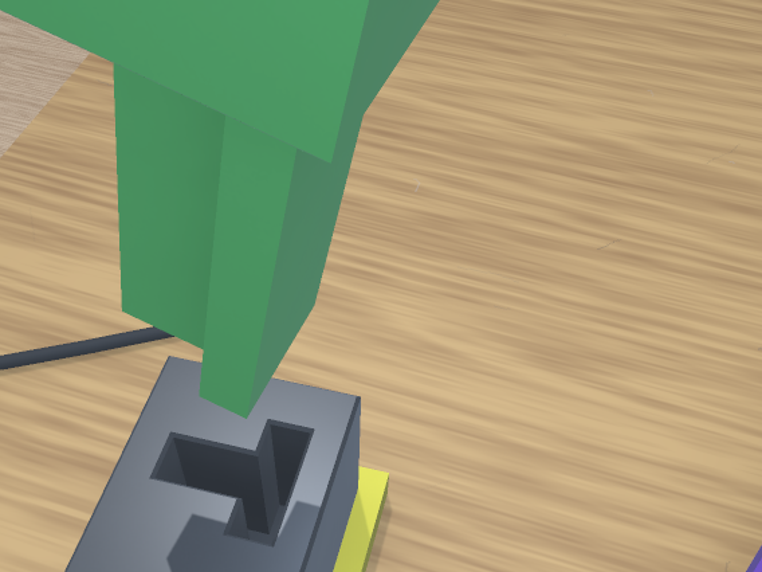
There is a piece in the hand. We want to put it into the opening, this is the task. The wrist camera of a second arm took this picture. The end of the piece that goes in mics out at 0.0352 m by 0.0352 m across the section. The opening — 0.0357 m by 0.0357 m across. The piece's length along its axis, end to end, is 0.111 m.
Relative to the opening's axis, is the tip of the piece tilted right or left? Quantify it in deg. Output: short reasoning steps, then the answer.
Tip at (209,328)
50 mm back along its center line: (227,146)
If it were straight, that would be at (172,130)
The difference has a component of 51.0 px right
At about 5.88 px/mm, that's 51.0 / 5.88 = 8.7 mm
Its upper end leans asin(8.7 / 50) = 10° that way, so its tip points left
Final answer: left, 10°
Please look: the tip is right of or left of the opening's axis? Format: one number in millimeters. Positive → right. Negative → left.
2.3
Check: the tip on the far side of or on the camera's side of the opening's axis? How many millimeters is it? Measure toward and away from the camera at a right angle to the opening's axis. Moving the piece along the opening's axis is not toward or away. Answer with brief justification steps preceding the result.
Tip at (209,328), opening at (226,469)
Gap along the axis ≈ 49.8 mm
Pushed straight in, it lands at (232,455)
Its miss has a component of 13.4 px away from the camera
Scale that way ≈ 3.12 px/mm
Offset = 13.4 / 3.12 = 4.3 mm
Final answer: far side, 4.3 mm
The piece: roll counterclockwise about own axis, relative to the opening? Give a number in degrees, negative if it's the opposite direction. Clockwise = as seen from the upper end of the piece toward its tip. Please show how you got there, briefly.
Across its tip, its midline runs from (142,296) to (276,360)
Matched to the opening, that would run from (137,304) to (280,353)
So it's rolled about 8° clockwise
Final answer: -8
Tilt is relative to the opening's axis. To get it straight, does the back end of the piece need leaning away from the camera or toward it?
Away from the camera
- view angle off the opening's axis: 34°
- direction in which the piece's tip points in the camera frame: [-0.20, 0.47, 0.86]
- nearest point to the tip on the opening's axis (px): (201,344)
